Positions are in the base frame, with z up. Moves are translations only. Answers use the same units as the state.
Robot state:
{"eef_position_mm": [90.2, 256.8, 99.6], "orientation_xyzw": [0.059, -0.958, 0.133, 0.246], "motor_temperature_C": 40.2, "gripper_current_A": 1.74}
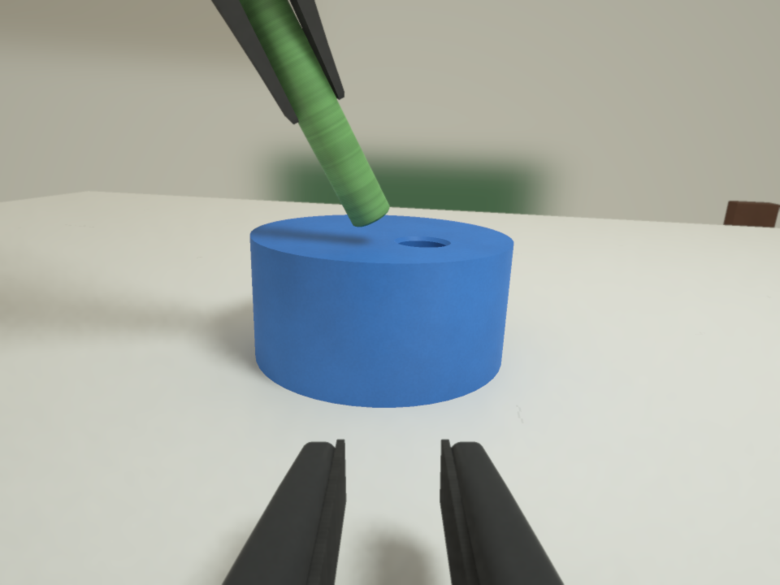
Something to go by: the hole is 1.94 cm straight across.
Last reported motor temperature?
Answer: 40.2 C
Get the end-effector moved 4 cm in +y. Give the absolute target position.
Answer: [90.2, 296.8, 99.6]
